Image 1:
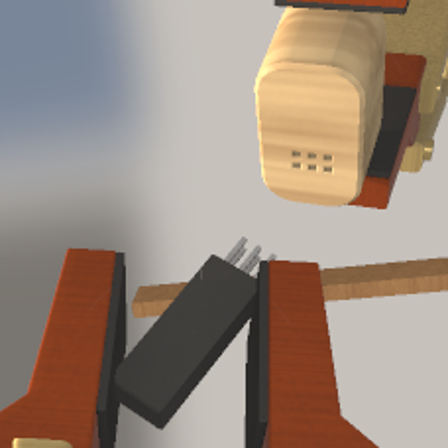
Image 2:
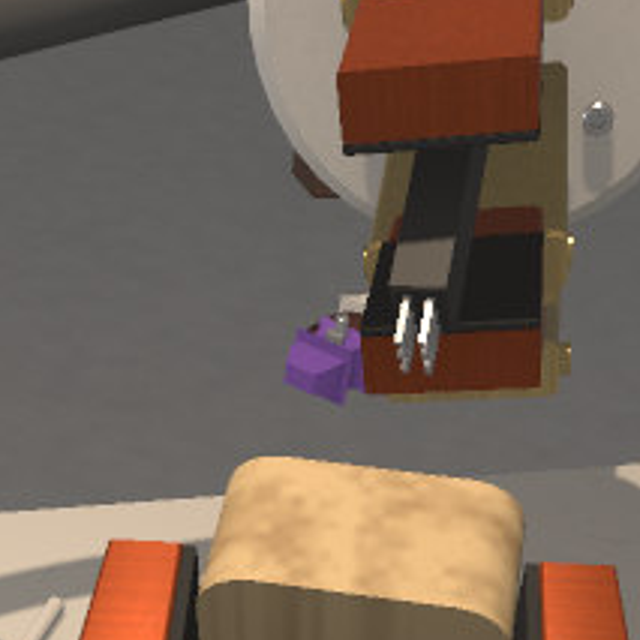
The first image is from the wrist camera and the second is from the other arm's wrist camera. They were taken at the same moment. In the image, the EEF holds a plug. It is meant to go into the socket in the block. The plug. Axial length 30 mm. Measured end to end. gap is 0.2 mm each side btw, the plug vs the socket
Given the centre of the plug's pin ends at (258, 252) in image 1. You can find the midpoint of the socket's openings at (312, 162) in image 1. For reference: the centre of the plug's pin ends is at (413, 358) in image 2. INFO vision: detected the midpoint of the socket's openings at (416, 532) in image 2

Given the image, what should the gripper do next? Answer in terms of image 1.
Tilt the plug's back end 17° to the right and 6° toward the viewer, pivoting on its tip. Roll it 9° anticlockwise, as seen from its back end. Shift the plug 3 mm to the right and 3 mm away from the viewer. Then slide it straight in.
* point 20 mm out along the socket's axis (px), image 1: (279, 256)
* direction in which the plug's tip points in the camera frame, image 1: [0.60, -0.72, 0.34]
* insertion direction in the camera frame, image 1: [0.34, -0.81, 0.48]
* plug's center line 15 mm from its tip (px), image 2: (436, 237)
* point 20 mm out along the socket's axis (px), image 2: (439, 393)
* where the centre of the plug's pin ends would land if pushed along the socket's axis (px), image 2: (384, 512)
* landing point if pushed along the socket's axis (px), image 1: (297, 145)
